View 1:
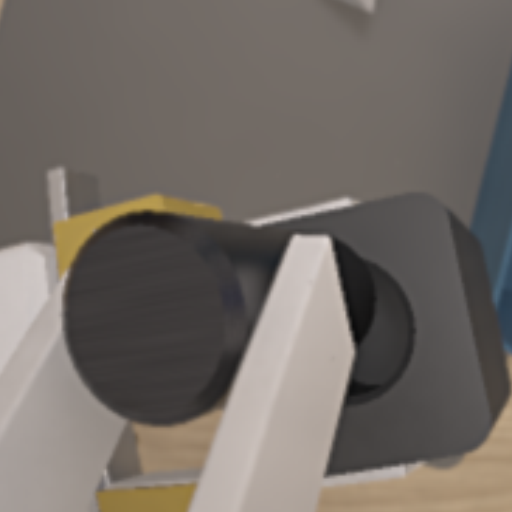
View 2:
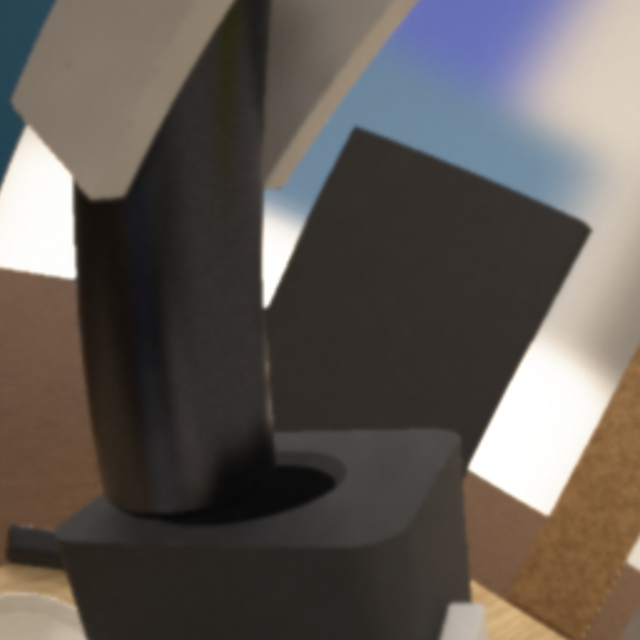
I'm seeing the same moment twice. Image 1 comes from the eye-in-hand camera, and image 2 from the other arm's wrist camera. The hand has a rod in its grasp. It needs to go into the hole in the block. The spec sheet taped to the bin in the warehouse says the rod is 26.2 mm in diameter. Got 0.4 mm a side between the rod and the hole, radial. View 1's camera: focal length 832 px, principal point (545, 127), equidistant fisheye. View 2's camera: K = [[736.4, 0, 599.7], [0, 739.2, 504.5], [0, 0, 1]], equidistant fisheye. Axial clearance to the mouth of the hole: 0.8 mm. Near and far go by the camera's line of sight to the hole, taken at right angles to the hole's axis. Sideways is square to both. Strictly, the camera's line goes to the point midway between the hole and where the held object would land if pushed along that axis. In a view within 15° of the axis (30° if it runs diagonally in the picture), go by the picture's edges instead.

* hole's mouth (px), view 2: (245, 483)
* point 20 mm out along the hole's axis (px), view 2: (225, 346)
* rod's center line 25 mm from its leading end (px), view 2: (172, 312)
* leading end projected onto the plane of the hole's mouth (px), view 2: (192, 493)
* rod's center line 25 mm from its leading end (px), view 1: (273, 304)
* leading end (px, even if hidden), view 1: (315, 298)
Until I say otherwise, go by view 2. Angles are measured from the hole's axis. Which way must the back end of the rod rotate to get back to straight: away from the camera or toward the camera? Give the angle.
Away from the camera, 3°
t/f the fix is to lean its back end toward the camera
false
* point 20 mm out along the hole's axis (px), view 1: (312, 332)
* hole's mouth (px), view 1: (340, 330)
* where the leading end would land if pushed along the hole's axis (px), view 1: (316, 299)
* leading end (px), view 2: (191, 488)
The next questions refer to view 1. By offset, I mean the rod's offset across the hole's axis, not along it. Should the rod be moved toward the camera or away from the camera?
toward the camera
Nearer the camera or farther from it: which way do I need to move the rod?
Nearer the camera.
